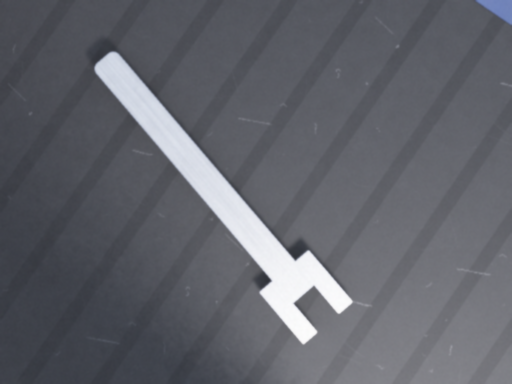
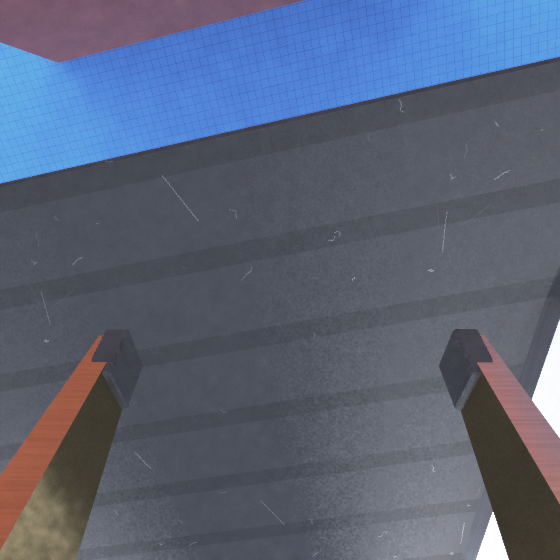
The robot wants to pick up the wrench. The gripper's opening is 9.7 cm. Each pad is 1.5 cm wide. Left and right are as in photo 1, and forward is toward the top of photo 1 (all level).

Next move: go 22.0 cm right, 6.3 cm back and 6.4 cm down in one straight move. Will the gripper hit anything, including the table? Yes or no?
No
